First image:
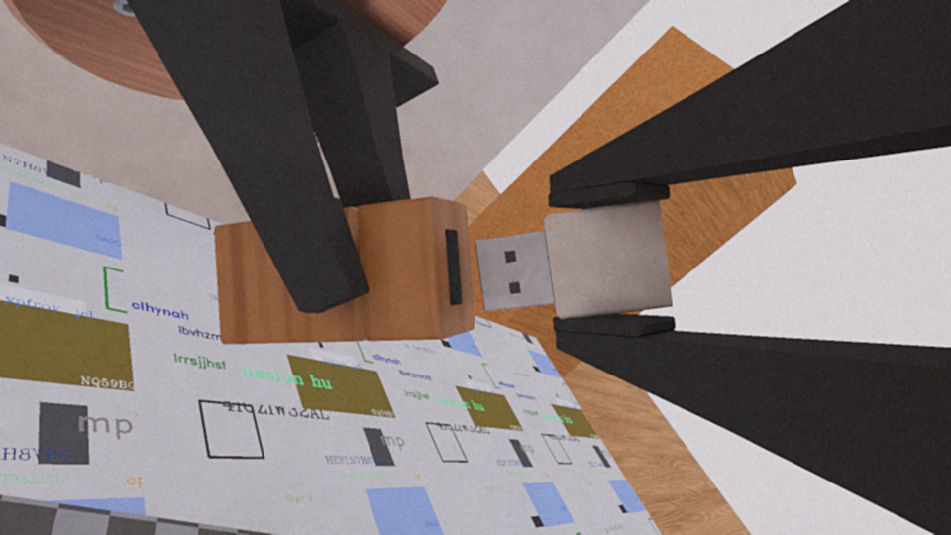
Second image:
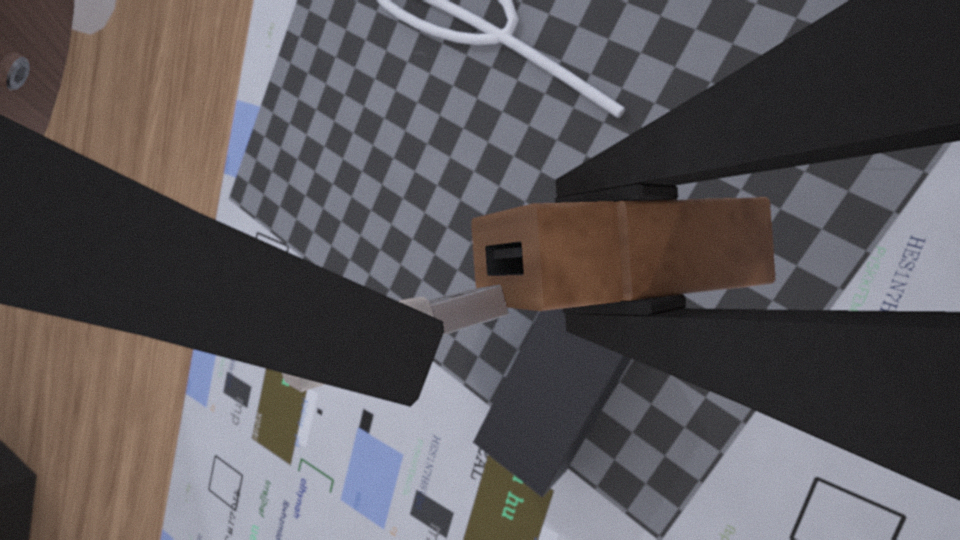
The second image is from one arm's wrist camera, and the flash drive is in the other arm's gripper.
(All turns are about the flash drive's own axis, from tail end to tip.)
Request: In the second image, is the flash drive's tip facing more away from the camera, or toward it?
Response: away
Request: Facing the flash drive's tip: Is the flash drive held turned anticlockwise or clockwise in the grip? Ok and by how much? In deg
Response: 4 deg clockwise
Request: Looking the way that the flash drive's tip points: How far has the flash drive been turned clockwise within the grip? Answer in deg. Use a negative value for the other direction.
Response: -4
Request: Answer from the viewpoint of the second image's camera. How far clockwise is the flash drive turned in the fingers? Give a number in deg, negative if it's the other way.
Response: -4
